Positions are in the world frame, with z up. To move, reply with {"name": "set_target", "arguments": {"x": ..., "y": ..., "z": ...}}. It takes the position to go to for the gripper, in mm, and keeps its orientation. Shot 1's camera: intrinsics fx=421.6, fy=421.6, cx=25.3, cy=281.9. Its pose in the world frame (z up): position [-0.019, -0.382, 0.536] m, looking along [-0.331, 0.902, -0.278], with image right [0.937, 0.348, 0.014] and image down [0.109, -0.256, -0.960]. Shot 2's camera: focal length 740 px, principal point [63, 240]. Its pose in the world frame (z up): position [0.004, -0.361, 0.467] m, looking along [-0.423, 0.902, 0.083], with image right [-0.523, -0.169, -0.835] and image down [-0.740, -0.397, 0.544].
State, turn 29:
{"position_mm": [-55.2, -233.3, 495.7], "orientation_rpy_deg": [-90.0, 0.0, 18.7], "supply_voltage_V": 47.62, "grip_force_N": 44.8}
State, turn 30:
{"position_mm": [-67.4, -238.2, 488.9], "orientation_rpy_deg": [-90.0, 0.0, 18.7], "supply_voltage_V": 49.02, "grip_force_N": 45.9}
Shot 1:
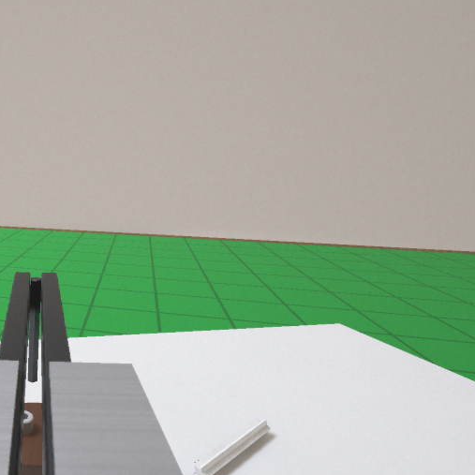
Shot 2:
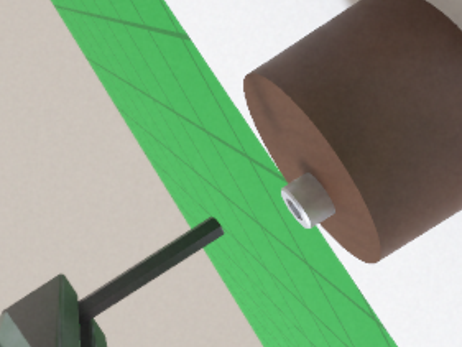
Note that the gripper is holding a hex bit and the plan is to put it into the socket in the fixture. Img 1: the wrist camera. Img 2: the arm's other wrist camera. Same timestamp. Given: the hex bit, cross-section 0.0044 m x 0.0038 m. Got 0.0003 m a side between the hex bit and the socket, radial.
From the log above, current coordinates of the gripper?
[-67.4, -238.2, 488.9]
